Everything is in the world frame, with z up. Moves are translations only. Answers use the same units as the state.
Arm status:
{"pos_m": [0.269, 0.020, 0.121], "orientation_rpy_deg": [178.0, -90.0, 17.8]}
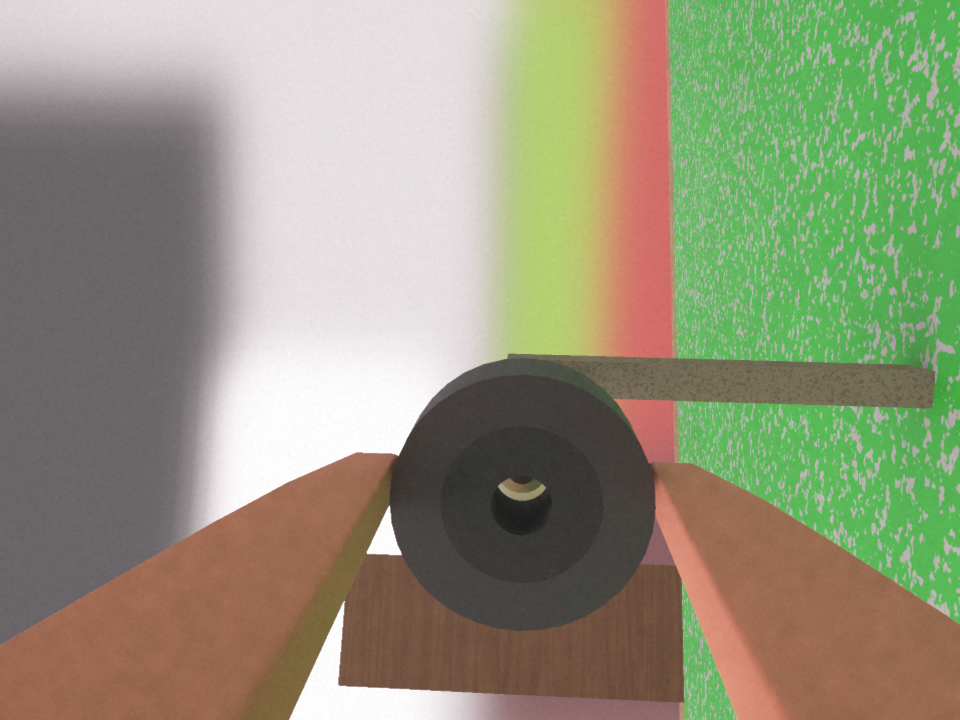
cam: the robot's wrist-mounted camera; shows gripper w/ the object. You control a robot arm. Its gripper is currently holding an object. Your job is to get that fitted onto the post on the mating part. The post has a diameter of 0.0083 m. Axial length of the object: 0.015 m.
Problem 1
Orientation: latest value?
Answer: [178.0, -90.0, 17.8]

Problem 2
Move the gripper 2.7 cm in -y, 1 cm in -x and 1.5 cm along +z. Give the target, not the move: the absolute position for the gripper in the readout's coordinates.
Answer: [0.259, -0.007, 0.136]
